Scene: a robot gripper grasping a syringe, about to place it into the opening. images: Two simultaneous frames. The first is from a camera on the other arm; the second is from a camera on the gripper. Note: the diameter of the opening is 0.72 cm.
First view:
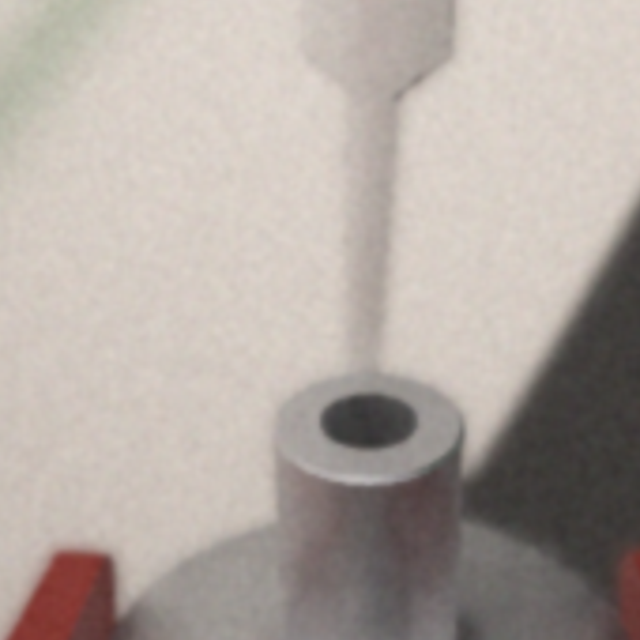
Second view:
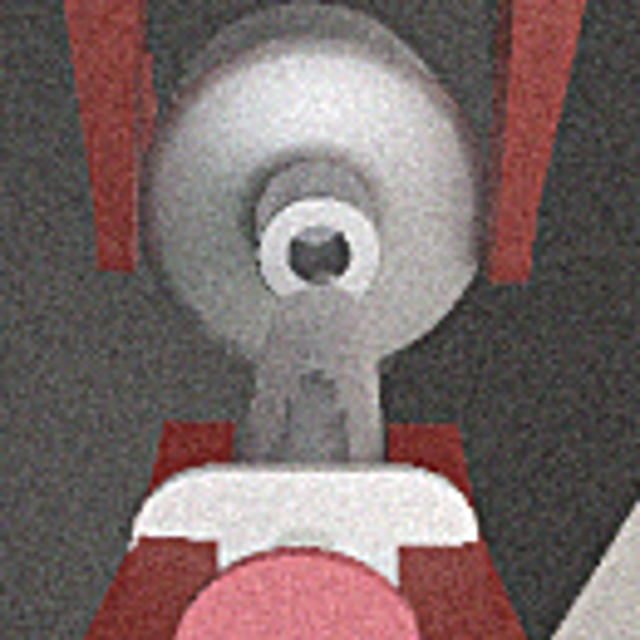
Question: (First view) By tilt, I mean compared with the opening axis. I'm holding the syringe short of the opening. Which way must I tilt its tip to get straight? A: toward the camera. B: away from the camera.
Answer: A
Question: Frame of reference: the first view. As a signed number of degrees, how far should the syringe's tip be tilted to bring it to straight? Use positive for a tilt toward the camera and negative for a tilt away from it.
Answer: +3°
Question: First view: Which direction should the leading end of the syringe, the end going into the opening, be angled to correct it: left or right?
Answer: right
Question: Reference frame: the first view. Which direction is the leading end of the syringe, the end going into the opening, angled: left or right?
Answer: left
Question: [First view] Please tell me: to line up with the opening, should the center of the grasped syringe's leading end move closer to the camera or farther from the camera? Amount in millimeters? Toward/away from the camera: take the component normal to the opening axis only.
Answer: 3 mm closer
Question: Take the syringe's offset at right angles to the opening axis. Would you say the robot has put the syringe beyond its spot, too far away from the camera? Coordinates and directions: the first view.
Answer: Yes
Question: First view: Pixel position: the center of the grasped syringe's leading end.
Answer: [361, 362]
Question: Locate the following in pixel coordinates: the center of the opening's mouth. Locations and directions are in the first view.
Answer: [368, 420]
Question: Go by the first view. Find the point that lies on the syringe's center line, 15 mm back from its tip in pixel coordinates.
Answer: [369, 184]
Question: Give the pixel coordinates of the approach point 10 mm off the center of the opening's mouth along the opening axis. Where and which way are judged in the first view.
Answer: [368, 305]
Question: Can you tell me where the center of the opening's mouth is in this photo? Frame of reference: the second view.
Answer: [319, 255]
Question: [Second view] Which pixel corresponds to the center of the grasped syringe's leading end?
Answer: [324, 284]
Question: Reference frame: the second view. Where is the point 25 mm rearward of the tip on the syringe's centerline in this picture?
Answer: [320, 334]
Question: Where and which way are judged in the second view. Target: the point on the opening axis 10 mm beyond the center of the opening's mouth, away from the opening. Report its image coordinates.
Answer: [321, 275]
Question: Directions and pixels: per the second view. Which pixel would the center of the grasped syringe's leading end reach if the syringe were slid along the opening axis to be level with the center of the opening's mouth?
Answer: [323, 277]
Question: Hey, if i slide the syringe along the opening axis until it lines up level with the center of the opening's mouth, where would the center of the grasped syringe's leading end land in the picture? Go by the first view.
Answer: [361, 400]
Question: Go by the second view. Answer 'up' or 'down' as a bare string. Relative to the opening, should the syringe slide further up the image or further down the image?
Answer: up
